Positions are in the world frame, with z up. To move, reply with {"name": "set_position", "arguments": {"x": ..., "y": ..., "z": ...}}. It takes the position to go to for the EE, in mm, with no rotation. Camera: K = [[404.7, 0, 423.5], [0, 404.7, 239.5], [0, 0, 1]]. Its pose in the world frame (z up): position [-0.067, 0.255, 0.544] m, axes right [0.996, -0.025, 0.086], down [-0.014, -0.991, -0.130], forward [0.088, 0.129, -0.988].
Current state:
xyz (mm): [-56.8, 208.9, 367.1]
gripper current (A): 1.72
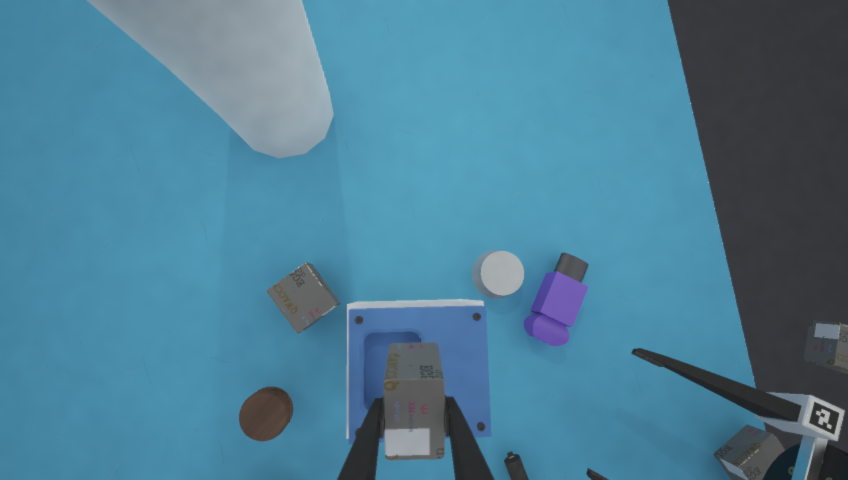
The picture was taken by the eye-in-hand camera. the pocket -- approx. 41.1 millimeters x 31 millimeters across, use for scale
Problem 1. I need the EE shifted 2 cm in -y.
{"name": "set_position", "arguments": {"x": -56.8, "y": 188.9, "z": 367.1}}
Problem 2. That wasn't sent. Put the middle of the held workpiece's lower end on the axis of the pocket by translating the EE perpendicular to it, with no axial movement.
{"name": "set_position", "arguments": {"x": -66.7, "y": 207.0, "z": 367.1}}
